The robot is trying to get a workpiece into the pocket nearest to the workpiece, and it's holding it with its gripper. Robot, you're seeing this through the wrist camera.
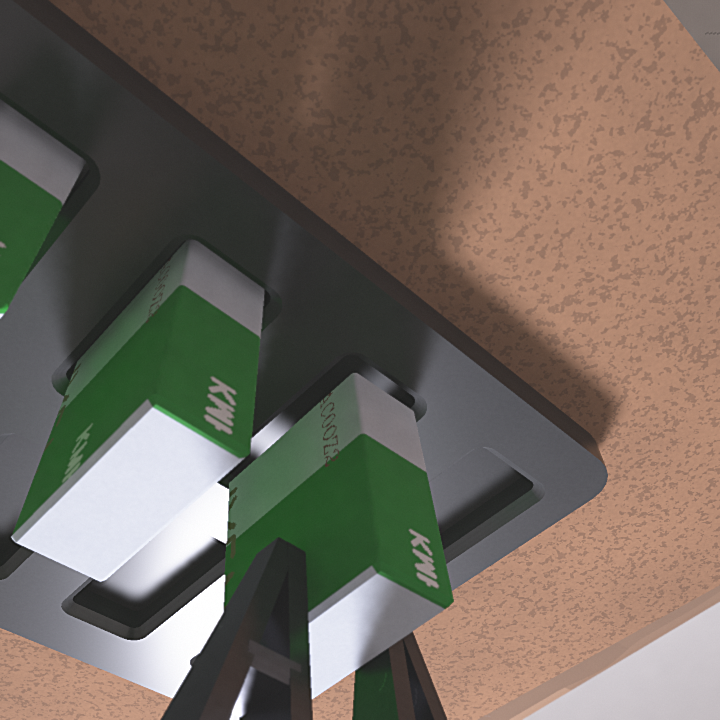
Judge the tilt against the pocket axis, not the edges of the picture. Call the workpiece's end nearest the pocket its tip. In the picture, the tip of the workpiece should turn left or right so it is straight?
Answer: right
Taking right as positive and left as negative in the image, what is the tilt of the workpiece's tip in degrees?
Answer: -3°
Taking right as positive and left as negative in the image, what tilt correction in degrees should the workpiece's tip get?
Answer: 3°
